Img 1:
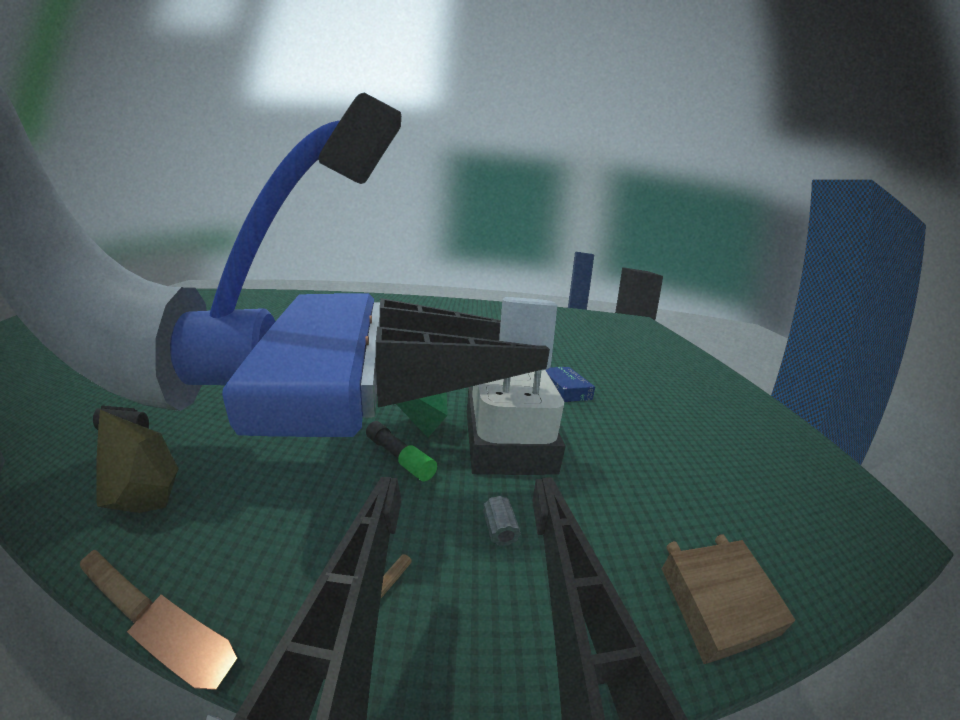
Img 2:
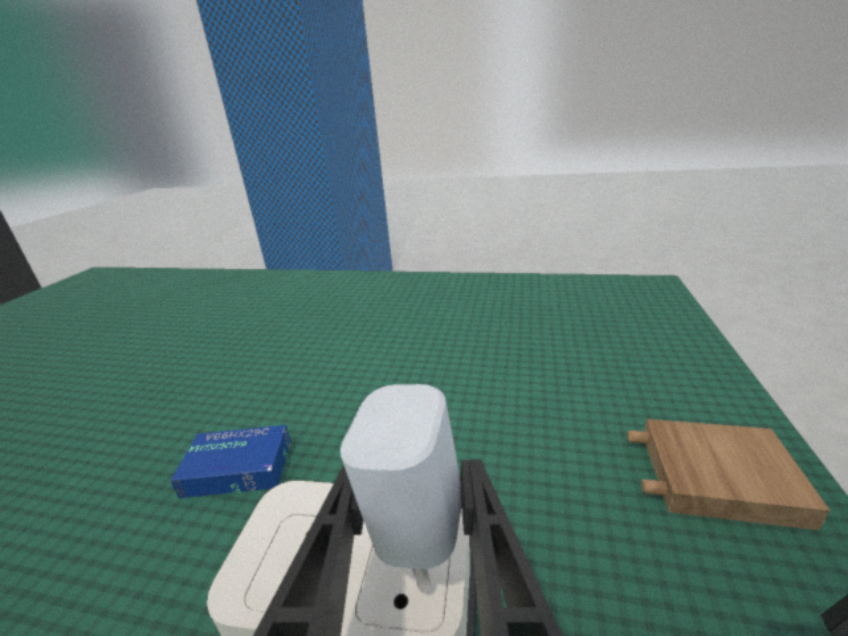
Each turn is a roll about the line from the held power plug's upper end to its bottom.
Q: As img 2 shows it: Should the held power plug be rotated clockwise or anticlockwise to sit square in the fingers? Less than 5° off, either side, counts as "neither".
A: Anticlockwise
